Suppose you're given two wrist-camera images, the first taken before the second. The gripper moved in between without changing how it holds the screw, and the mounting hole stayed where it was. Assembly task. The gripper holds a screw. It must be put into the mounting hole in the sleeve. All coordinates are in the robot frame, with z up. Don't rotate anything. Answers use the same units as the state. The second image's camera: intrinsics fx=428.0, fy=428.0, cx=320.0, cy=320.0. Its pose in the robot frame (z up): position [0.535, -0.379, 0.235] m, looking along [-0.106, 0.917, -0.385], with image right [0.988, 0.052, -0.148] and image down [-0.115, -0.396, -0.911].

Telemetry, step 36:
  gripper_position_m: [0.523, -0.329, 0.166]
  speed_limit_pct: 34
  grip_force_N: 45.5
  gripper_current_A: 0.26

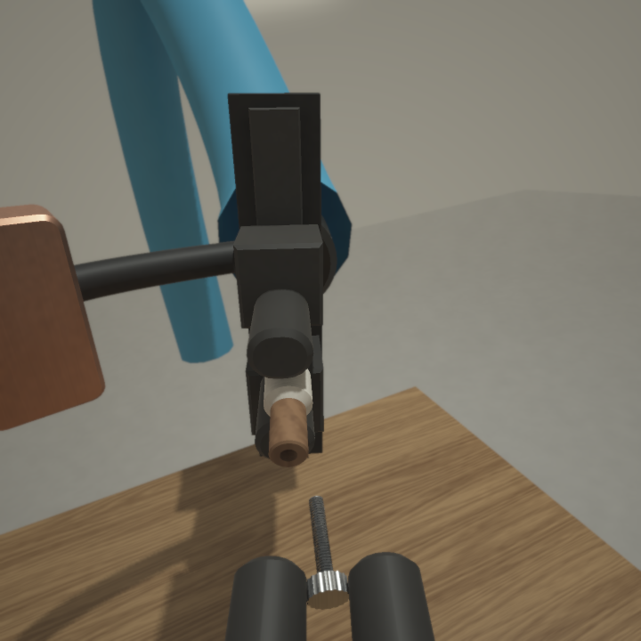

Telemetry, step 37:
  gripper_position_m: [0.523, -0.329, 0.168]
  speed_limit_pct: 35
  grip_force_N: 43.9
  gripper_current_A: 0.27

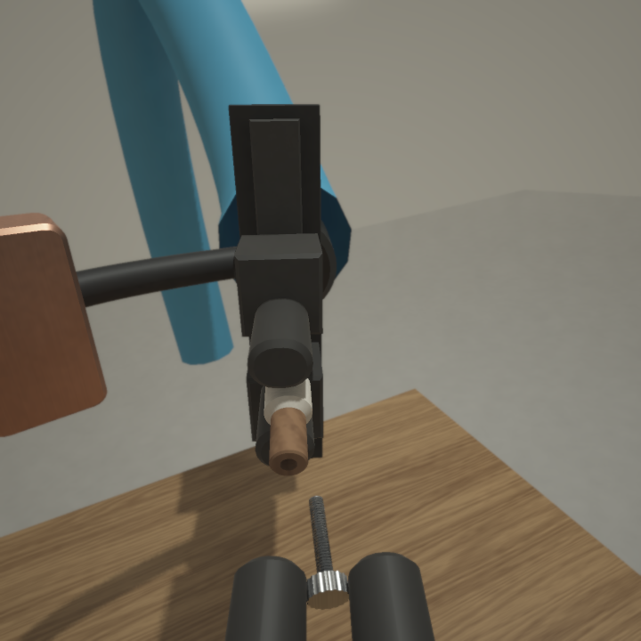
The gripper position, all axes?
[0.523, -0.329, 0.168]
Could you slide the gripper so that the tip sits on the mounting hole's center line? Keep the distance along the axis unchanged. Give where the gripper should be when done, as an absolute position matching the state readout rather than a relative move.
[0.519, -0.331, 0.176]
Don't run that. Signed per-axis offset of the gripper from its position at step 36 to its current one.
[0.000, 0.000, 0.002]
